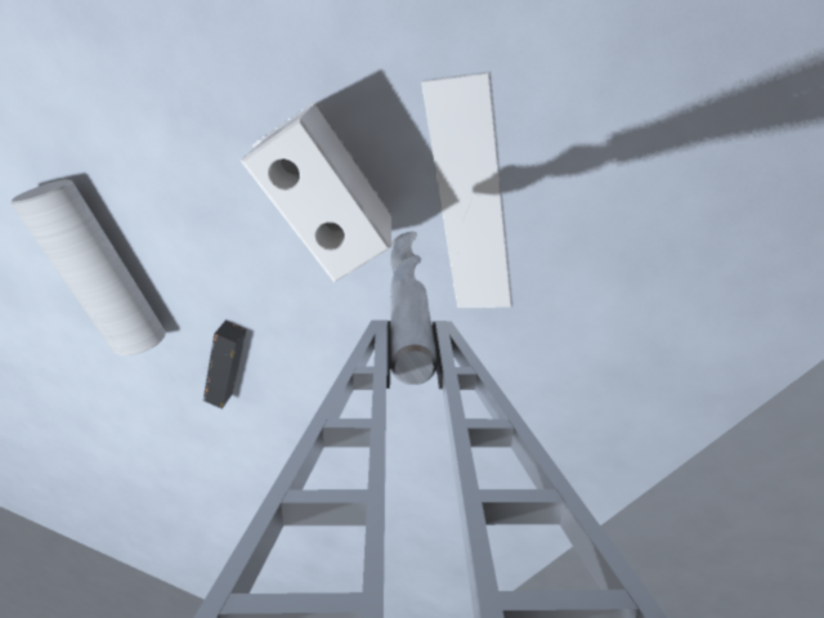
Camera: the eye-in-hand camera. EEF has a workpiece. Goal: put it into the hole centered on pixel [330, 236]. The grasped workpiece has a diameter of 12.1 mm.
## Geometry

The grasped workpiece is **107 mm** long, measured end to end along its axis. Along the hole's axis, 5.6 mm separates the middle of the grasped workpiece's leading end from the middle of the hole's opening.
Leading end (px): [404, 239]
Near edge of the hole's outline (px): [331, 222]
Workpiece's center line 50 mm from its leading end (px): [407, 283]
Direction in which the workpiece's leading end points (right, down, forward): [-0.04, -0.42, 0.91]
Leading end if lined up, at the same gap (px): [329, 240]
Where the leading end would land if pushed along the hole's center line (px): [404, 235]
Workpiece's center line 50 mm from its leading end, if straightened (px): [407, 287]
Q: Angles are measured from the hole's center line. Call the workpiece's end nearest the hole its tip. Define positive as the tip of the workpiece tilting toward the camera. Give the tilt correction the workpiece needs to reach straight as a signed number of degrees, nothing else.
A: 2
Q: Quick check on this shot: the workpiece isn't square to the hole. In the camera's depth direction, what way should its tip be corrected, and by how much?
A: Toward the camera, 2°
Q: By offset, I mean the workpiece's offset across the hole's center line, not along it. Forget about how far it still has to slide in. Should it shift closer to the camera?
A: No
